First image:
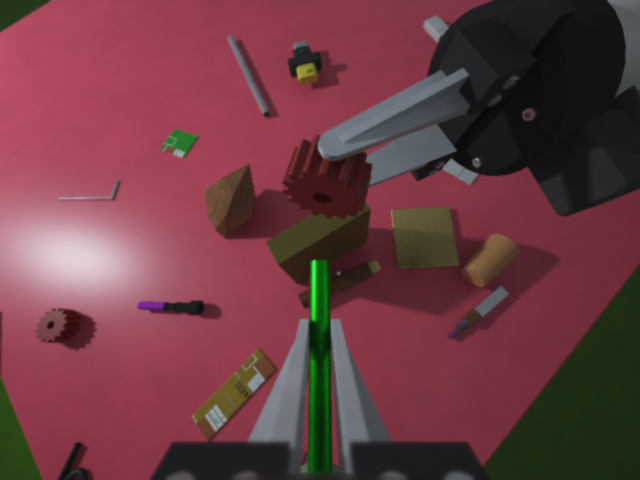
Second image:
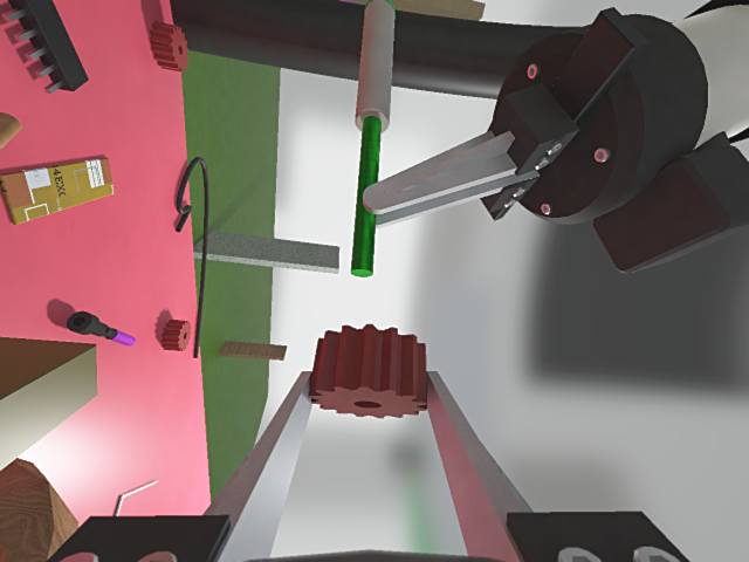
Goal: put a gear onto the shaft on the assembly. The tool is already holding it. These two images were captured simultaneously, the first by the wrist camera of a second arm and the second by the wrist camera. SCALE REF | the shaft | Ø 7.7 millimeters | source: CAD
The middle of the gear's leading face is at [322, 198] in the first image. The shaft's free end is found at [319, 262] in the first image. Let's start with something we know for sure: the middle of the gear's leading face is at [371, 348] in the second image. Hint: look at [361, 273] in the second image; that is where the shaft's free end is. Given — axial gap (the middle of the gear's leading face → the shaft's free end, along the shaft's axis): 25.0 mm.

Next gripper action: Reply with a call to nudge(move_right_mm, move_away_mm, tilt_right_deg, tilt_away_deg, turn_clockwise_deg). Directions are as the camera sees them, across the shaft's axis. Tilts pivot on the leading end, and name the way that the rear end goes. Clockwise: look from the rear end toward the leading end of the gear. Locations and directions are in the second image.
nudge(-4.8, 0.9, 2, 15, 0)
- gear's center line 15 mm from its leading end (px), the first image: [331, 168]
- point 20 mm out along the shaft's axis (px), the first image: [319, 215]
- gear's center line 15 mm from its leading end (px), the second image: [368, 398]
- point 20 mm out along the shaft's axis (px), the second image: [357, 332]
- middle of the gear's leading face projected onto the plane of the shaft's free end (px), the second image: [375, 273]
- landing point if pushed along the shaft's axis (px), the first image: [322, 259]
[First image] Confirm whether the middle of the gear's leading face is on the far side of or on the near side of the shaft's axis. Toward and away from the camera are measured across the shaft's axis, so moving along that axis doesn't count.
near side
